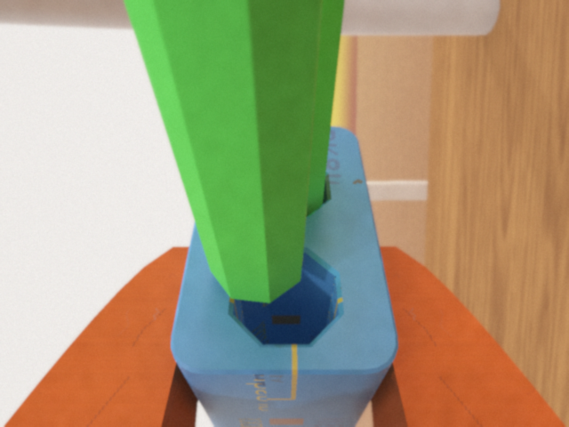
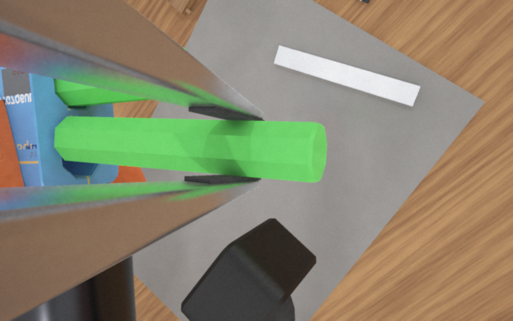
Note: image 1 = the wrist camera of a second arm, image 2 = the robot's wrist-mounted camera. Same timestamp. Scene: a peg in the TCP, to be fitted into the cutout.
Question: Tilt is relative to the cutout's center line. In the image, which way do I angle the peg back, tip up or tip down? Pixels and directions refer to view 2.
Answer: Tip down
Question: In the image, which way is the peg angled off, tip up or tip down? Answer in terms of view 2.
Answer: Tip up
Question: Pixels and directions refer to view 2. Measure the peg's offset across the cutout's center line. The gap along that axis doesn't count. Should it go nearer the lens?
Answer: No
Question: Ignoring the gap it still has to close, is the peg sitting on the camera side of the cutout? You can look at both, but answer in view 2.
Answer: Yes
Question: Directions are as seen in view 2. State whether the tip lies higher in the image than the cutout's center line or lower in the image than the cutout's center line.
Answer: Higher
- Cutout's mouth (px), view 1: (285,292)
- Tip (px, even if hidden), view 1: (258,261)
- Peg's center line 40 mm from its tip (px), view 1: (238,81)
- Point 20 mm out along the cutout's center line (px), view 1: (286,223)
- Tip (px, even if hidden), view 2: (72,138)
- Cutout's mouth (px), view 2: (83,153)
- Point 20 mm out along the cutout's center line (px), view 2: (120,152)
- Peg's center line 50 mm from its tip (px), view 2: (176,144)
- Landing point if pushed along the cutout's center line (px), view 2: (70,138)
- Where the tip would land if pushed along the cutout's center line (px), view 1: (258,263)
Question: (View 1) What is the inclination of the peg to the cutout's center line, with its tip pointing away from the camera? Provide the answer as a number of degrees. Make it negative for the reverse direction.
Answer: 4
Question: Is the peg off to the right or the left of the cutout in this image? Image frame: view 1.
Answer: The left
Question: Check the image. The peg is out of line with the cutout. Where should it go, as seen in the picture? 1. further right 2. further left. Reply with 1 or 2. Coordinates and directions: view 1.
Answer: 1
